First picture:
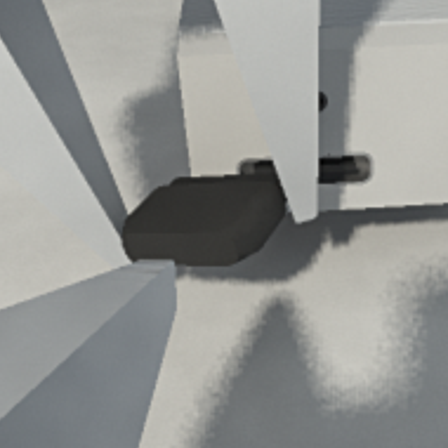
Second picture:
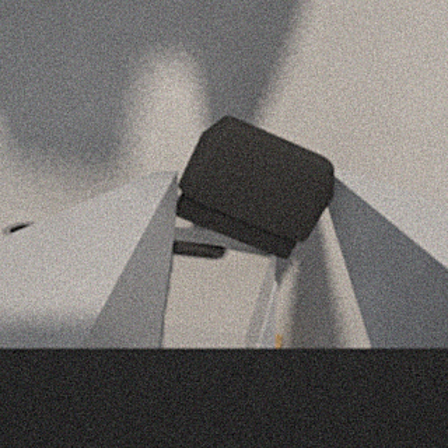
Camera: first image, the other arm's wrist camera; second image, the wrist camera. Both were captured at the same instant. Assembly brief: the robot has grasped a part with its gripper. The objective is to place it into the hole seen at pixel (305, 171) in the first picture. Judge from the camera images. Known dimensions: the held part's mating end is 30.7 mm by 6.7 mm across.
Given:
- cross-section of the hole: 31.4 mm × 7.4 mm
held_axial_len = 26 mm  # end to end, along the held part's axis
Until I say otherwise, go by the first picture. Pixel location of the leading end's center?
(231, 187)
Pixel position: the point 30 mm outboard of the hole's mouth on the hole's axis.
(315, 243)
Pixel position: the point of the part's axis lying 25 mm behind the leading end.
(180, 246)
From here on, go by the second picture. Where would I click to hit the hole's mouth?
(166, 246)
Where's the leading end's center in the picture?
(231, 231)
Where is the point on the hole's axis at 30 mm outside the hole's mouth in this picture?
(161, 134)
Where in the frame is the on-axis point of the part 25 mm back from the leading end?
(277, 146)
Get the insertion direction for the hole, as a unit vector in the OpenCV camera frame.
[0.00, 0.95, 0.31]
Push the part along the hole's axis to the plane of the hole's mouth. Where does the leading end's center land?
(231, 255)
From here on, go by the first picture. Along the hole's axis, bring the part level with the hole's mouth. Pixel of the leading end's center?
(231, 172)
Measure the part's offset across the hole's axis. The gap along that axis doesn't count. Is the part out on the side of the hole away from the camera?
No
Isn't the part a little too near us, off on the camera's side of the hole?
Yes
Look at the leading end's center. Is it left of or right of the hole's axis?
left
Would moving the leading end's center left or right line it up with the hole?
right
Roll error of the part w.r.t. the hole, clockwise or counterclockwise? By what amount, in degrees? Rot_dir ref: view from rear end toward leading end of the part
counterclockwise, 14°
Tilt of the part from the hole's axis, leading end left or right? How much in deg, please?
right, 25°
